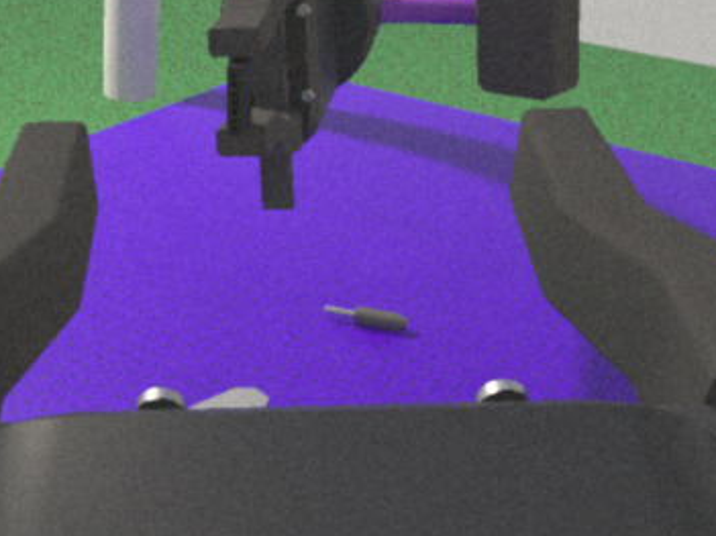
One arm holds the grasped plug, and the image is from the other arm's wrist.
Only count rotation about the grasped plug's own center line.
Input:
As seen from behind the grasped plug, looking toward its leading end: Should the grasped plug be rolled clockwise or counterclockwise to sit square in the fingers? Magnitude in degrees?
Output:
clockwise, 4°

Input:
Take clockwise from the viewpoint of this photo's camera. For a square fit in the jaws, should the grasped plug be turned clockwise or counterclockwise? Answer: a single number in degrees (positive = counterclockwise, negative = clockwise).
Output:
4
